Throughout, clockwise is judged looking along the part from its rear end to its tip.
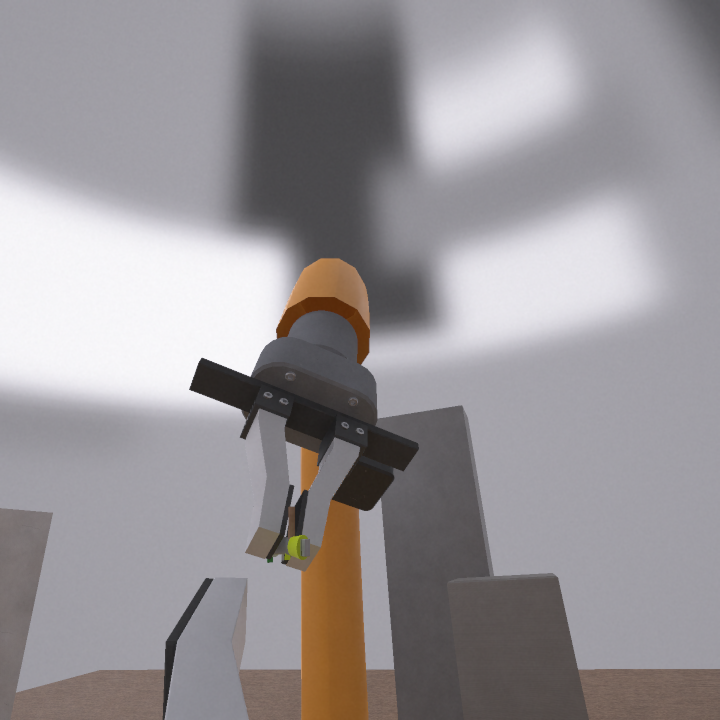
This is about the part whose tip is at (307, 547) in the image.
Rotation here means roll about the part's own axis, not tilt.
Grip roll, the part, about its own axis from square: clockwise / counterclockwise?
Clockwise
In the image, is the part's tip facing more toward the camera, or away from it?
Toward
